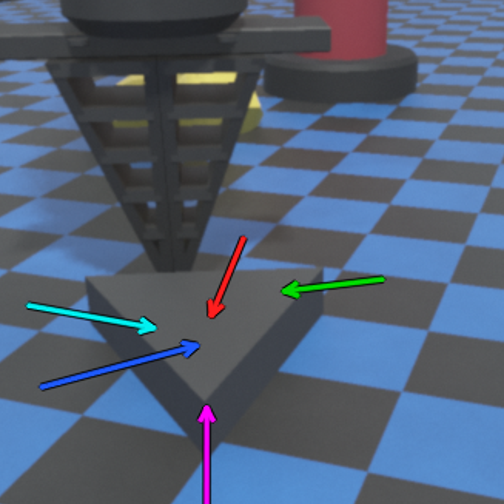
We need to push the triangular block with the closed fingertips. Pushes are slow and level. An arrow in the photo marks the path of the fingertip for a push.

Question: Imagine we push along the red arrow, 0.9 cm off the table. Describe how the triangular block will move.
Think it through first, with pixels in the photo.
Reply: The push goes from [243, 238] to [211, 315].
In the photo, it goes mostly down.
The center of mass is at [206, 332]. Projected to the push's height, it's at [205, 324].
The push's line passes through the center of mass.
Pushing down, through the center of mass, slides it with almost no turn.
Answer: It slides along with almost no turn.
